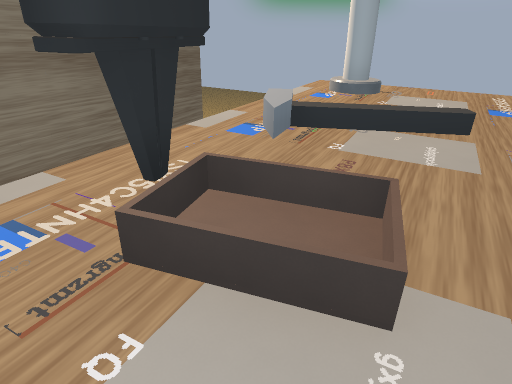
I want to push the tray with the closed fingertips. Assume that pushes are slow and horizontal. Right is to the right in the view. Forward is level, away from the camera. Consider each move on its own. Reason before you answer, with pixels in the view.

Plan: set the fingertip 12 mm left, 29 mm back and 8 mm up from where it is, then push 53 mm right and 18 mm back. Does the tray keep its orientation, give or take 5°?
Center of mass: (271, 224)
Path: (119, 183) to (207, 199)
Looking along the push, its line passes 4 mm left of the center of mass.
That leaves almost no lever to turn it.
Answer: Yes.

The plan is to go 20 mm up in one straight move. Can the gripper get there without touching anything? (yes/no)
Path of the gripper's tip: (156, 177) to (152, 148)
Height above the table: 5 mm to 25 mm
Nothing is in the way.
Answer: yes

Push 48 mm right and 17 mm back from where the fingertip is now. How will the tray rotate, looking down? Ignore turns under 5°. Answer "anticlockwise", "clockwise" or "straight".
Center of mass: (271, 224)
Path: (156, 177) to (227, 189)
Looking along the push, its line passes 36 mm left of the center of mass.
Pushing on the left turns it clockwise.
Answer: clockwise

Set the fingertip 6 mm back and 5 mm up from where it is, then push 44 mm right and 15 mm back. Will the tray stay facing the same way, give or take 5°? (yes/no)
Center of mass: (271, 224)
Path: (152, 174) to (219, 184)
Looking along the push, its line passes 31 mm left of the center of mass.
Pushing on the left turns it clockwise.
Answer: no

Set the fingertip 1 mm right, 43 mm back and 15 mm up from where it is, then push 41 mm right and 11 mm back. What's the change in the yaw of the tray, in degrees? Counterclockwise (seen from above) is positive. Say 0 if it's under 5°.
Center of mass: (271, 224)
Path: (133, 183) to (209, 194)
The line of the push goes through the center of mass.
That leaves almost no lever to turn it.
Answer: 0
